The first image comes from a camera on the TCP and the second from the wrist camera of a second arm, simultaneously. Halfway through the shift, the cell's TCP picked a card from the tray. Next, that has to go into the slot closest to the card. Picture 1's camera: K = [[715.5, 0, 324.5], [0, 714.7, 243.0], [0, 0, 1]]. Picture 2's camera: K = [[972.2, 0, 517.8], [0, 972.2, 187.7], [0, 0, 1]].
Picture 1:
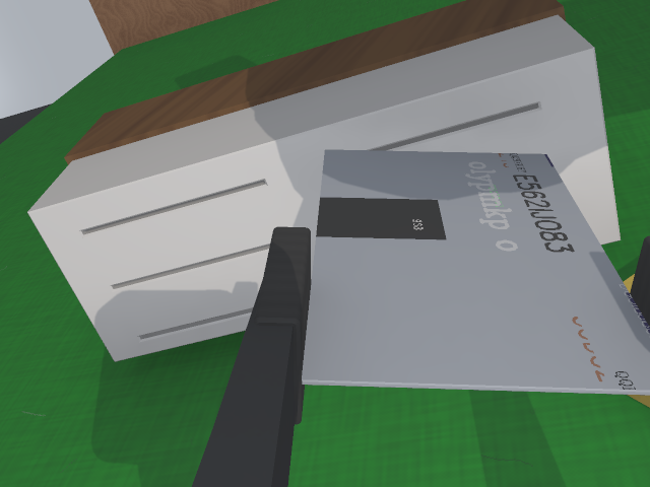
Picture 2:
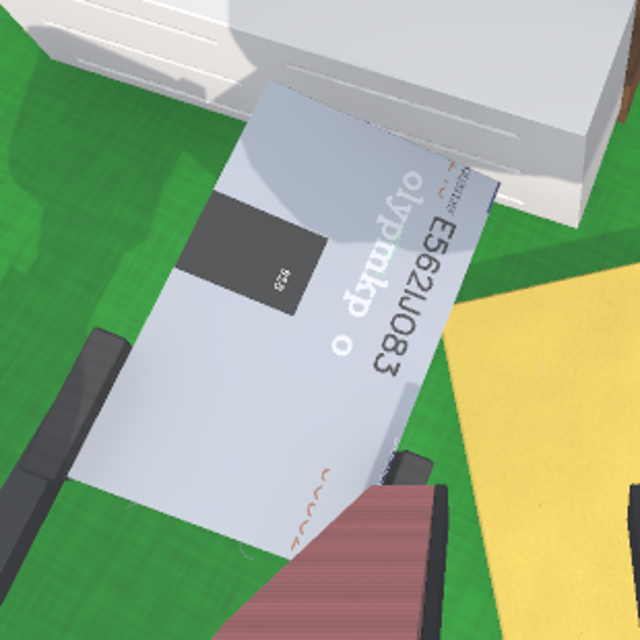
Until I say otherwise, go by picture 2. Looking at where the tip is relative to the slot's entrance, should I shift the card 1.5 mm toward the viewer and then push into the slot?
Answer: Not yet. Roll the card 18 deg anticlockwise, as seen from its tail end. Then make that move, and guide it straight in.
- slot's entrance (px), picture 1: (430, 136)
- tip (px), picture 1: (435, 153)
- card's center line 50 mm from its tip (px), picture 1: (460, 257)
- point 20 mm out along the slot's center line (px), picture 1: (438, 168)
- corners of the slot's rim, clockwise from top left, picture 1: (331, 161), (534, 104), (535, 109), (332, 166)
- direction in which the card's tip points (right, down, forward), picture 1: [0.04, -0.50, 0.87]
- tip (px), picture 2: (387, 132)
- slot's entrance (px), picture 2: (399, 99)
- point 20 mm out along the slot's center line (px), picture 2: (363, 179)
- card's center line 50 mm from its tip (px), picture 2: (290, 347)
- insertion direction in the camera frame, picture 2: [0.34, -0.87, 0.35]
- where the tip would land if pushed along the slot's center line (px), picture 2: (400, 102)
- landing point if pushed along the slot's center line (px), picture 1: (432, 141)
